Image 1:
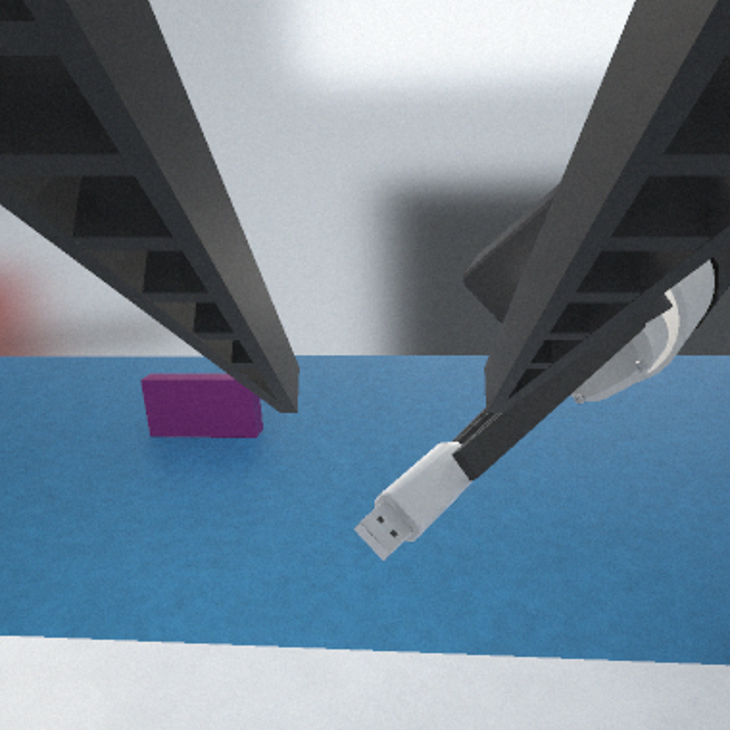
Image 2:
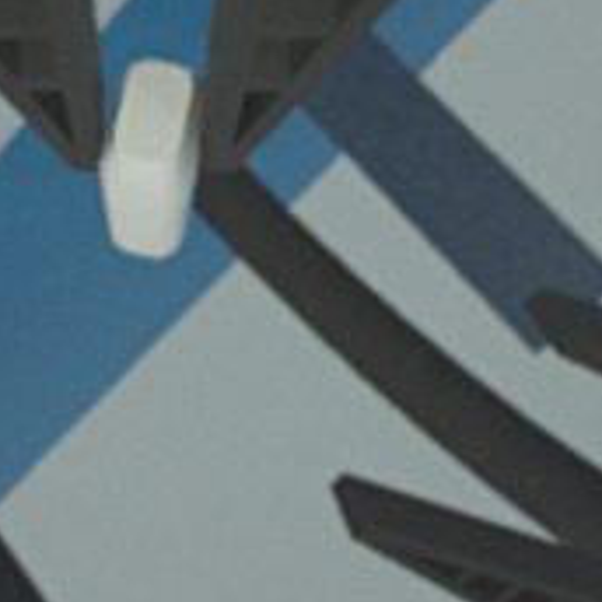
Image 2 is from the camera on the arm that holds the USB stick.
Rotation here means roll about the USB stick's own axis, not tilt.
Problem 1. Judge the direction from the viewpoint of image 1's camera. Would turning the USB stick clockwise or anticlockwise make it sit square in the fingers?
clockwise

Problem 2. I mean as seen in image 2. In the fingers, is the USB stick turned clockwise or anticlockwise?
clockwise

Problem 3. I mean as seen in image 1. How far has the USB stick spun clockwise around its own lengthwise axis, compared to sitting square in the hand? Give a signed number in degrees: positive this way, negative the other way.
-12

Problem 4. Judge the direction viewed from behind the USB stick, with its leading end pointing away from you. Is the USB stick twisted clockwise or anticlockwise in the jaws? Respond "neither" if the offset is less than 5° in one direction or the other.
clockwise
